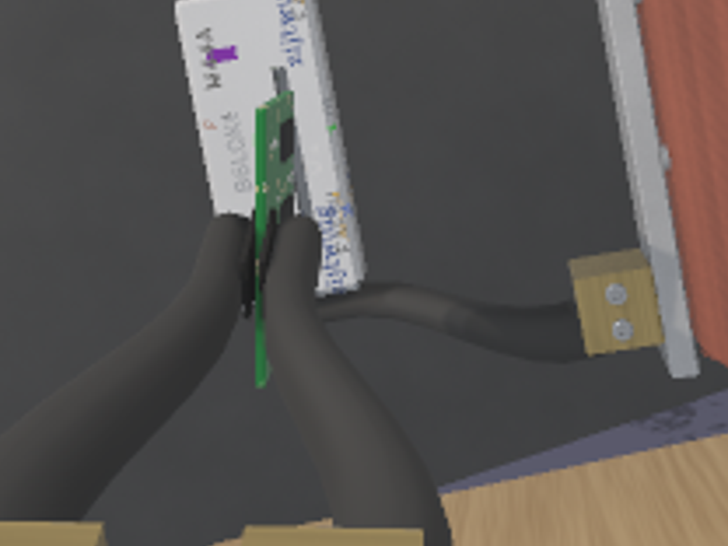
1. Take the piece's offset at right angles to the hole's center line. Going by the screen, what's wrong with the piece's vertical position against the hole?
It's low
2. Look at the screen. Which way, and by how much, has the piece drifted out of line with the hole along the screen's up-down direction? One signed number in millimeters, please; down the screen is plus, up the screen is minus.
+3.8 mm
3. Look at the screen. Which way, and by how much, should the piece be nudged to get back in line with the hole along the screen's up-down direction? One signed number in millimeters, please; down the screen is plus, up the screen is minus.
-3.8 mm
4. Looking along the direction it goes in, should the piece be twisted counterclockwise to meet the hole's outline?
Yes.
